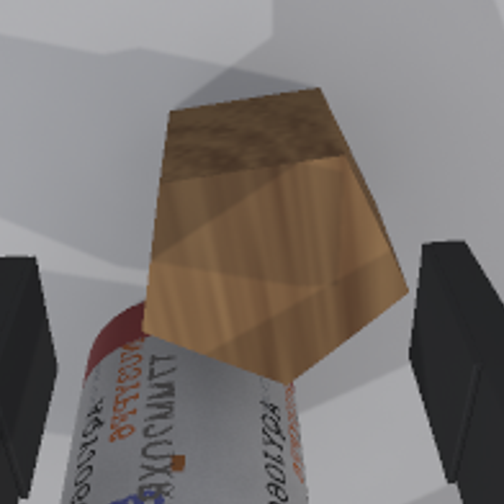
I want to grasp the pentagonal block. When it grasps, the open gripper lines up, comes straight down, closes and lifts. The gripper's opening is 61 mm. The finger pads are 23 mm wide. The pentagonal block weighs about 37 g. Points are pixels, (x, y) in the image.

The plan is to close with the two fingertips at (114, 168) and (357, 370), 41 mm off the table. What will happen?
The fingers miss it, and close on air.
